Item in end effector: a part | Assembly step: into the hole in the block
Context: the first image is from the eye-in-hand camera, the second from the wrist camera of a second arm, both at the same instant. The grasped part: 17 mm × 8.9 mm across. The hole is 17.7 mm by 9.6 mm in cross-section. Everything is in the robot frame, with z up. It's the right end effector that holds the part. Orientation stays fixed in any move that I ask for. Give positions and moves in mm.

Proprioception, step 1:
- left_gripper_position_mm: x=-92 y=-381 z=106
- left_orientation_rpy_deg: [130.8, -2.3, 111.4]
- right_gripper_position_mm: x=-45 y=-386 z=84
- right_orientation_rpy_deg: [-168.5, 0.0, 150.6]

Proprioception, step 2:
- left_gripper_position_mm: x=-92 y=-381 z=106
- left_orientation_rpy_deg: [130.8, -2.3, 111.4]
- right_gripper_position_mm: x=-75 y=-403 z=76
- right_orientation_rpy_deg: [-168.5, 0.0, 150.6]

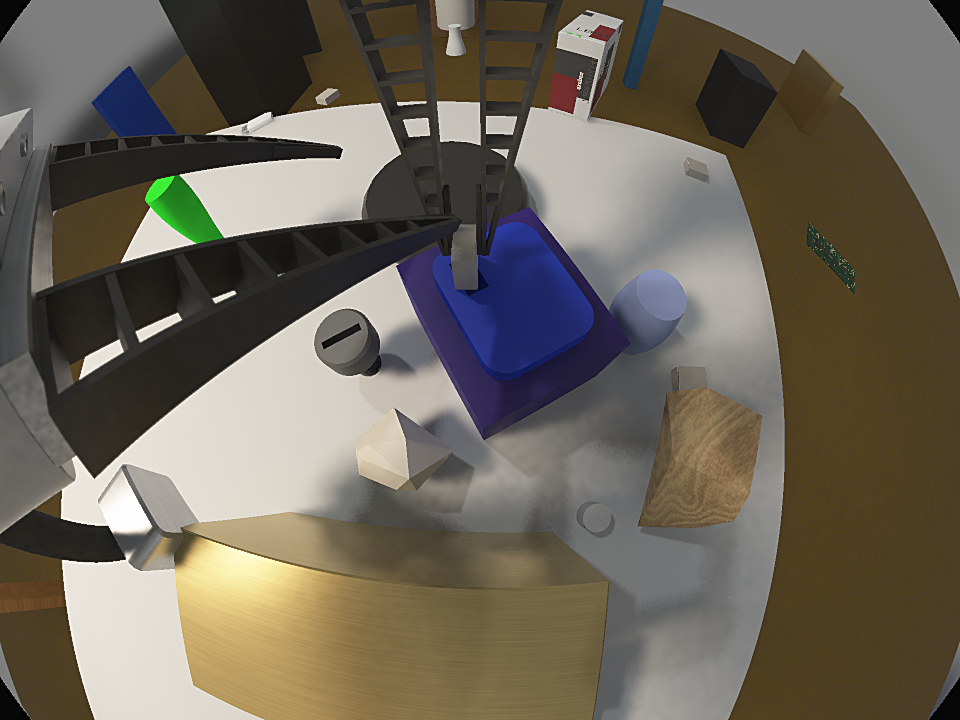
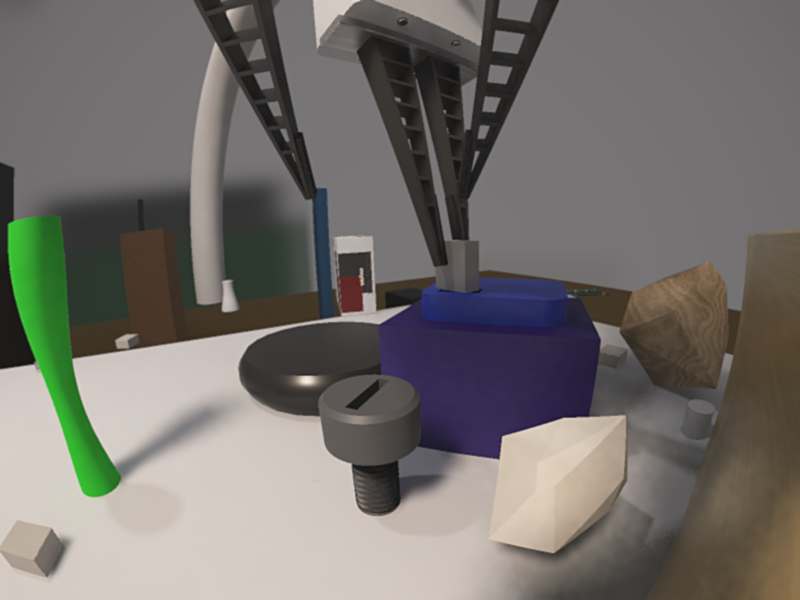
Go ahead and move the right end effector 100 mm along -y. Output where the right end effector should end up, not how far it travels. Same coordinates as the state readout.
x=-75 y=-503 z=76
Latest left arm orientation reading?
[130.8, -2.3, 111.4]
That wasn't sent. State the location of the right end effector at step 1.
x=-45 y=-386 z=84
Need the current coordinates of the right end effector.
x=-75 y=-403 z=76
